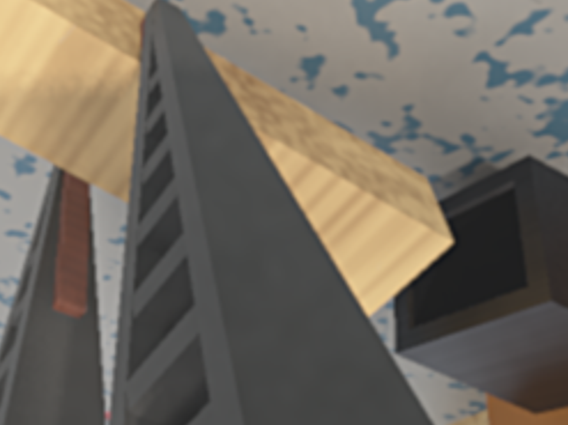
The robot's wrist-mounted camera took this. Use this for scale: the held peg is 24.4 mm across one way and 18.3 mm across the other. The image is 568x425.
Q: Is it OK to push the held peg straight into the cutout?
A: No. Swing the held peg's rear end 4° toward the bottom of the picture and 3° to the near side, pivoting on its leading end. Turn it 21° clockwise, as seen from its rear end. Move the held peg 4 mm toward the top of the picture and 5 mm to the near side. Then push it straight in.
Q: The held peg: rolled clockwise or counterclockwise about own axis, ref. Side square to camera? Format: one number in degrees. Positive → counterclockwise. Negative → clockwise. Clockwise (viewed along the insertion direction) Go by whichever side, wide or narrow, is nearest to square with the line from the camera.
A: -29
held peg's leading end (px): [393, 250]
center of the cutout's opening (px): [459, 257]
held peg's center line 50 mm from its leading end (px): [166, 124]
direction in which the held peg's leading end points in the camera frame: [0.86, 0.48, 0.20]
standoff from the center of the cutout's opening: 10 mm
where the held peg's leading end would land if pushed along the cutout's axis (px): [432, 269]
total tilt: 5°
